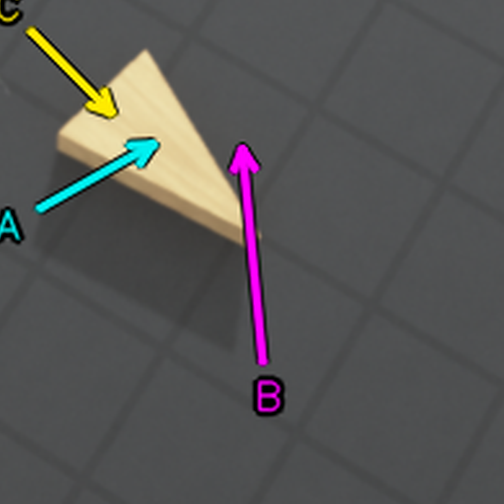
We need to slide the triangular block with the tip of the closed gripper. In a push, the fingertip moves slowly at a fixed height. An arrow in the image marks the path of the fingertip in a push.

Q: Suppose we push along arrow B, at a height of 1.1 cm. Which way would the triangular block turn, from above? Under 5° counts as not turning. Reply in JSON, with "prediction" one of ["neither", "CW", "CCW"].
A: {"prediction": "CCW"}
